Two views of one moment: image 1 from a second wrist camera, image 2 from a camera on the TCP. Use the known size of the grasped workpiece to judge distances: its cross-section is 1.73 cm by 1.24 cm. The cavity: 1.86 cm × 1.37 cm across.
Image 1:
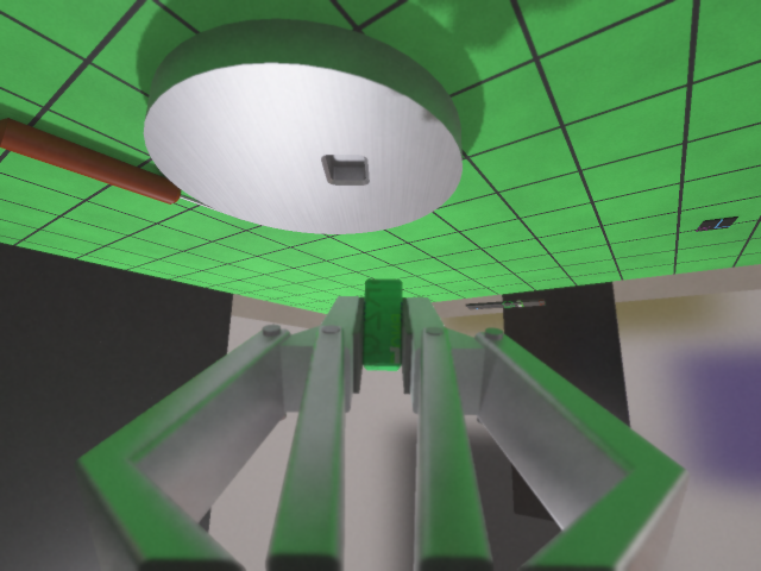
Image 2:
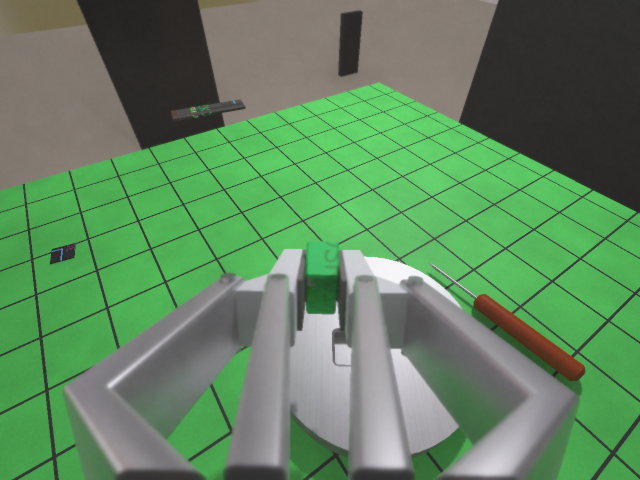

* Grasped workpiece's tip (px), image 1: (383, 285)
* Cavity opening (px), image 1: (346, 171)
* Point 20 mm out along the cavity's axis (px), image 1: (344, 221)
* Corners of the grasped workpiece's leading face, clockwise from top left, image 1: (367, 278), (400, 279), (398, 292), (369, 291)
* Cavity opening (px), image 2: (347, 346)
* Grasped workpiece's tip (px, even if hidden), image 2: (321, 297)
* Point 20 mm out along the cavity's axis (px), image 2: (350, 327)
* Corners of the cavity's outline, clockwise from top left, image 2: (334, 330), (359, 330), (362, 363), (335, 363)
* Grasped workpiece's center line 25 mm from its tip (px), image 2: (322, 263)
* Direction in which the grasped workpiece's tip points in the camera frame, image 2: [-0.02, 0.64, 0.77]
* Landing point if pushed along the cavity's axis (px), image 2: (320, 343)
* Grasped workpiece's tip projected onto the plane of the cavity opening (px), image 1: (385, 173)
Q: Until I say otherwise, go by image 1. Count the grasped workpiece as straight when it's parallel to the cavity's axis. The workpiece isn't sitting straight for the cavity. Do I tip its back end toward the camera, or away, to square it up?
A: Away
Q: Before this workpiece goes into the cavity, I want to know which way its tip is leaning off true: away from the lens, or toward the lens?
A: Away from the lens
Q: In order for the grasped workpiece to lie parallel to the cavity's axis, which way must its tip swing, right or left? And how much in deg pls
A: Left, 1°
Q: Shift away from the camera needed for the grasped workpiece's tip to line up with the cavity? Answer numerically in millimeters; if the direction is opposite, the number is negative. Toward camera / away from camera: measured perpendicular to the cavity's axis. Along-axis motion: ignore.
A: -1
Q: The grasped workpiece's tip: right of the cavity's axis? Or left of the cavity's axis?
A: Right
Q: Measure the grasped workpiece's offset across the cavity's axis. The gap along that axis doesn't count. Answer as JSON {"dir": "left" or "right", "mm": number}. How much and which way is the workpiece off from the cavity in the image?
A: {"dir": "right", "mm": 15}
